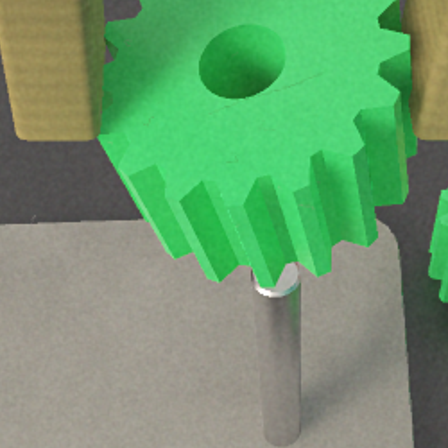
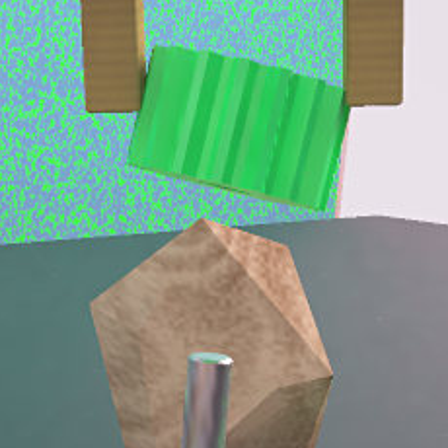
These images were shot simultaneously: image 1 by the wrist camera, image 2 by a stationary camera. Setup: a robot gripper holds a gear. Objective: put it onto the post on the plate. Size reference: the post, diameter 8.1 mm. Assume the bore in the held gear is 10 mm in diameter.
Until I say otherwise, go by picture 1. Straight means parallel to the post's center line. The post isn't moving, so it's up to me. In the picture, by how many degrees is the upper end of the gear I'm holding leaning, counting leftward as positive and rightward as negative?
8.4°

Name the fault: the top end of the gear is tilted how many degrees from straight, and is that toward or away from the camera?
6.8 degrees toward the camera

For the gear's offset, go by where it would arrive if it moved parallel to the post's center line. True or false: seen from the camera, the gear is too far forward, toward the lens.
True
